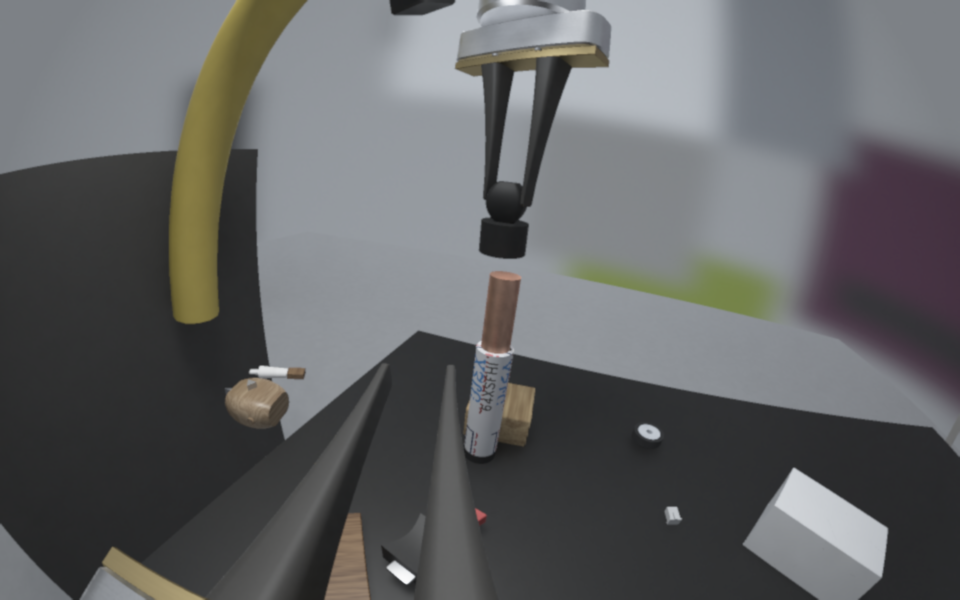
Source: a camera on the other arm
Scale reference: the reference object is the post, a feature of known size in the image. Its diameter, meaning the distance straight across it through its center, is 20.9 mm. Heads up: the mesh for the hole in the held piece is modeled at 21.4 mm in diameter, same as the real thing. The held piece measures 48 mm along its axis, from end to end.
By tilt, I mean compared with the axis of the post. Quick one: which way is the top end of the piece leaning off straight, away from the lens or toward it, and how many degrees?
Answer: Toward the lens, 3°
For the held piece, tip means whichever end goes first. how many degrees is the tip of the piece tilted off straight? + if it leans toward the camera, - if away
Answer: -3°
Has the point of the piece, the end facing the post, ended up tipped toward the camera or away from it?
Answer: Away from it
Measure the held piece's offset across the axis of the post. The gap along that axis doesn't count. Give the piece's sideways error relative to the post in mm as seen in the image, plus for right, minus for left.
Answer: -4.4 mm
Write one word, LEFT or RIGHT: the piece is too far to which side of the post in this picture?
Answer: LEFT
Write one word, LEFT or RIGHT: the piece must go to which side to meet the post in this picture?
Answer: RIGHT
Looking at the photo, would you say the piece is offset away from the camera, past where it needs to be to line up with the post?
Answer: Yes
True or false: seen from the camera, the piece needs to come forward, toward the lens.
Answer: True
